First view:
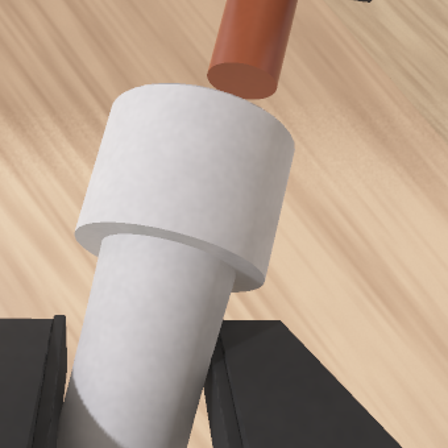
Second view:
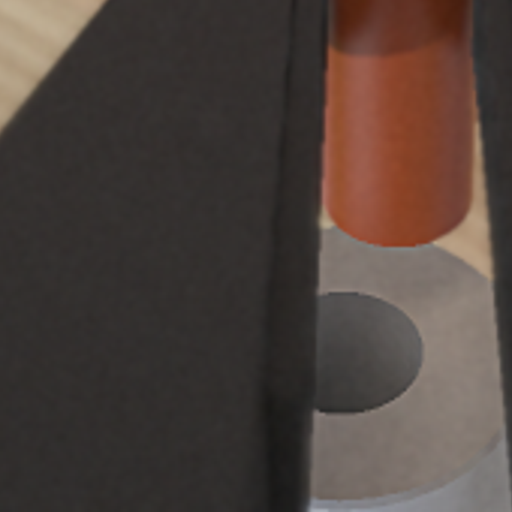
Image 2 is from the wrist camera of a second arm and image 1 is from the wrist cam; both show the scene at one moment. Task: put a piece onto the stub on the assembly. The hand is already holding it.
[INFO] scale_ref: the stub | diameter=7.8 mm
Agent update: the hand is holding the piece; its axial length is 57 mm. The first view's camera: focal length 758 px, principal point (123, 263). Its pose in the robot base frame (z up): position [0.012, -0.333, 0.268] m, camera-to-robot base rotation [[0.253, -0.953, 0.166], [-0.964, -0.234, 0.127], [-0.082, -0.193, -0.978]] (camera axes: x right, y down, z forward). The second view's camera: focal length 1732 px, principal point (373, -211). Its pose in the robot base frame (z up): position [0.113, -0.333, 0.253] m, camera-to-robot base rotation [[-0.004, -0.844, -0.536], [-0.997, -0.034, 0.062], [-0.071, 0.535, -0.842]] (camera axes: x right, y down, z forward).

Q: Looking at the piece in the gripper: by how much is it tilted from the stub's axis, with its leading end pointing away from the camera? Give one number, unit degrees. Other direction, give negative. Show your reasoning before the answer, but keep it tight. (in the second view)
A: Leading end at (342, 350)
10 mm back along its center line: (343, 484)
If it were straight, that would be at (344, 482)
The difference has a component of 2.3 px closer to the camera
At about 15.26 px/mm, that's 2.3 / 15.26 = 0.2 mm
Its rear end leans asin(0.2 / 10) = 1° that way, so its leading end points farther from the camera
=> 1
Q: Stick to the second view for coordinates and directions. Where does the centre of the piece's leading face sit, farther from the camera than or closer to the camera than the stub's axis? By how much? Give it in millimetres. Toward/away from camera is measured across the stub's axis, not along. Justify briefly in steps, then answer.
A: The second view: leading end at (342, 350), stub at (397, 193)
The first view: leading end at (201, 131), stub at (241, 81)
Let g be the gap along the axis, d the offset away from the second view's camera, and s the offset to the right in the second view
s ≈ -2.9 mm
In the second view it looks 8.0 mm out along the axis: 0.74 g - 0.67 d - 0.01 s = 8.0
In the first view it looks 5.7 mm out along the axis: 0.88 g + 0.47 d + 0.02 s = 5.7
Solving: g = 8.1 mm, d = -2.9 mm
=> Closer, 2.9 mm
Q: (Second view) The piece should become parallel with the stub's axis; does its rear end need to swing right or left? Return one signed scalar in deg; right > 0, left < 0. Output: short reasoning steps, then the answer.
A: Leading end at (342, 350)
10 mm back along its center line: (343, 484)
If it were straight, that would be at (344, 482)
The difference has a component of 0.3 px left
At about 18.31 px/mm, that's 0.3 / 18.31 = 0.0 mm
Its rear end leans asin(0.0 / 10) = 0° that way
=> 0
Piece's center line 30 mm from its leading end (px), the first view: (127, 415)
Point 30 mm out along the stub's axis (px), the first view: (175, 345)
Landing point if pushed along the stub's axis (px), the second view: (341, 233)
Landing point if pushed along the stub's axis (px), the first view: (219, 62)
